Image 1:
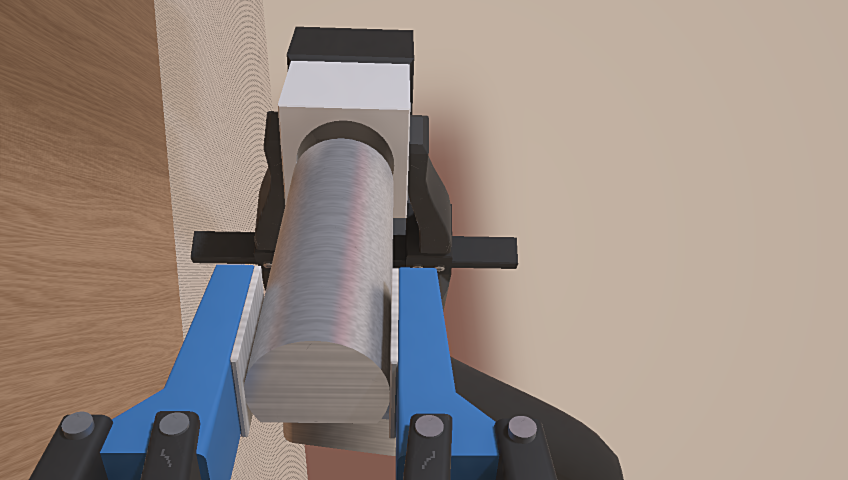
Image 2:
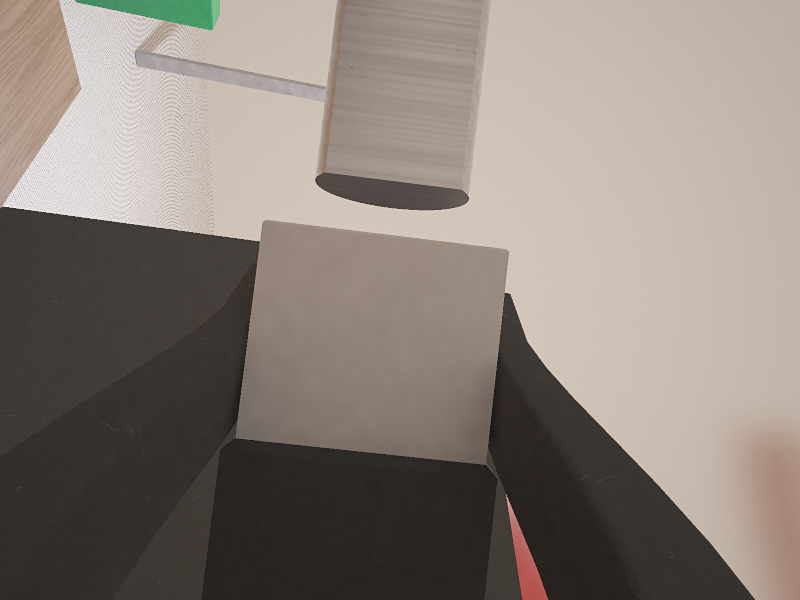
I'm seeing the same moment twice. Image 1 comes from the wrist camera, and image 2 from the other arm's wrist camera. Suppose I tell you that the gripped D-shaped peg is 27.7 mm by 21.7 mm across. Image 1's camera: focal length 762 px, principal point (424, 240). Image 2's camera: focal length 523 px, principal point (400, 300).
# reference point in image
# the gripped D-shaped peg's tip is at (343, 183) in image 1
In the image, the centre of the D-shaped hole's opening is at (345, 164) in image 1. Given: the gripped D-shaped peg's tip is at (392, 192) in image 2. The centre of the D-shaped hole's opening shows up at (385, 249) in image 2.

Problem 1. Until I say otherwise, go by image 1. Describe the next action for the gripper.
It's lined up and straight, so guide it straight in.
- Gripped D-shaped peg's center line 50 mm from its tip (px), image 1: (328, 300)
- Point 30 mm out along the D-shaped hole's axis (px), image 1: (338, 223)
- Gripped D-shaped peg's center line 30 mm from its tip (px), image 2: (411, 29)
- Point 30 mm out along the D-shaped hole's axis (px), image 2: (404, 86)
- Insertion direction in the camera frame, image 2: [-0.12, 0.99, -0.03]
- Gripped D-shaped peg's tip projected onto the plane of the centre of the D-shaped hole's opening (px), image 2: (385, 249)
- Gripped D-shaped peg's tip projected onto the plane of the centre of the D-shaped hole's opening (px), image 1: (345, 164)
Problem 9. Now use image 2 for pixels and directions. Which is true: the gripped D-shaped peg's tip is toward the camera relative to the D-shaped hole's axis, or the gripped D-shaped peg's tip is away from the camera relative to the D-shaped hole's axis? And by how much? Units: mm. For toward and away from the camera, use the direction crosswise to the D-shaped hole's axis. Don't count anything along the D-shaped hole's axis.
0.0 mm
